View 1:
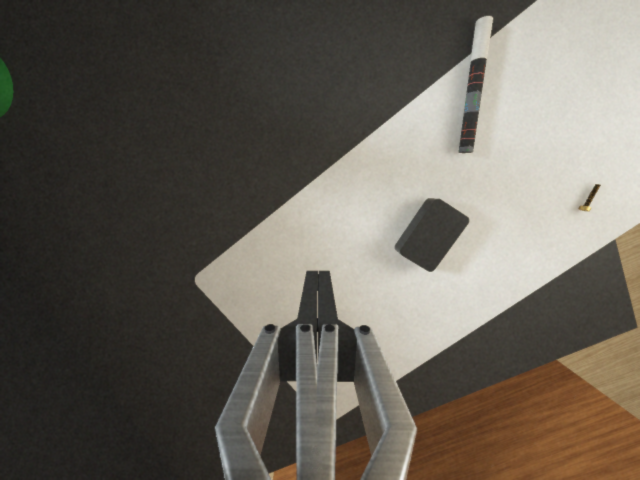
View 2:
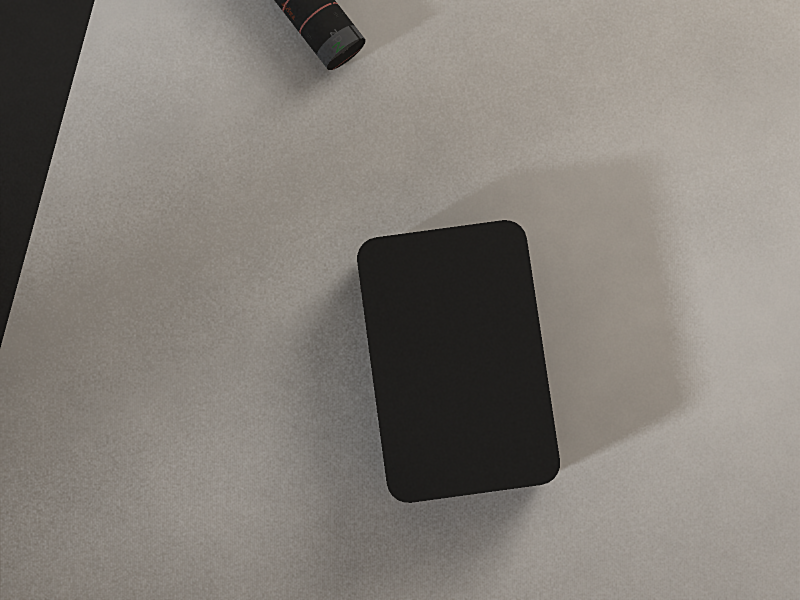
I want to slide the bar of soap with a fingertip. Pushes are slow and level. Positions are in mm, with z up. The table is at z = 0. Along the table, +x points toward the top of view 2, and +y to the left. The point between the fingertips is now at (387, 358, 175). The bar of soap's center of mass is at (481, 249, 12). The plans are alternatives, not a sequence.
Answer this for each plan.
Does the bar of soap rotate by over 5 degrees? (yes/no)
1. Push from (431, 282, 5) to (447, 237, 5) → yes
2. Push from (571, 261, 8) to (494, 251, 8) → no
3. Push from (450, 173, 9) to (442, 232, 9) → yes
